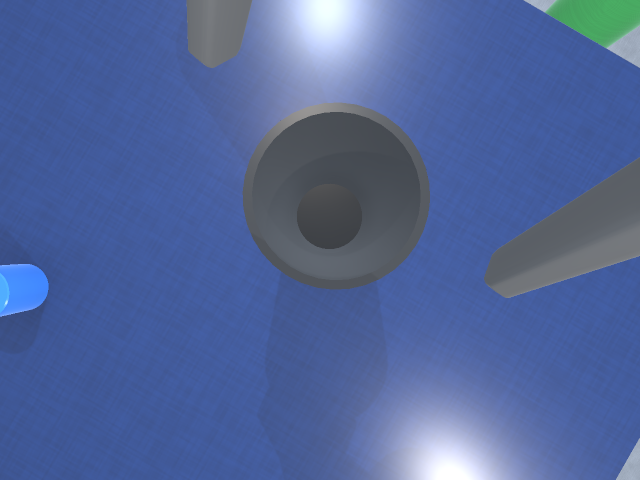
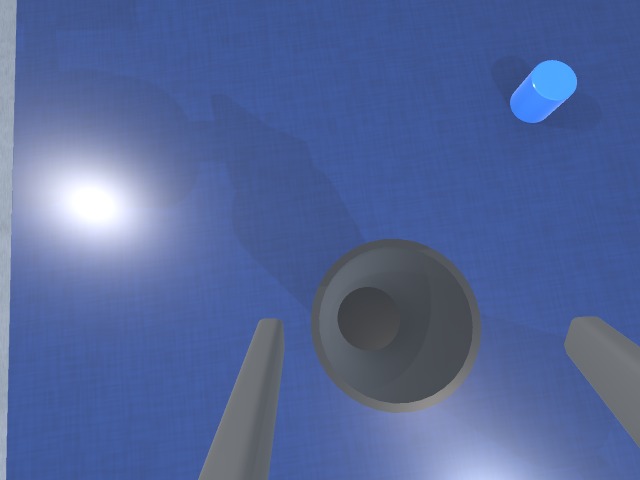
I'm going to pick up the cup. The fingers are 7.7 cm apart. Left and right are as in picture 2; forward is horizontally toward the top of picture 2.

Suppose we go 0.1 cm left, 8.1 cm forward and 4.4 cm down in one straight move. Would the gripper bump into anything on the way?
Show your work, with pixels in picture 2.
Path of the gripper's tip: (424, 333) to (385, 132)
Height above the table: 15.4 cm to 11.0 cm
Nothing is in the way.
Answer: No
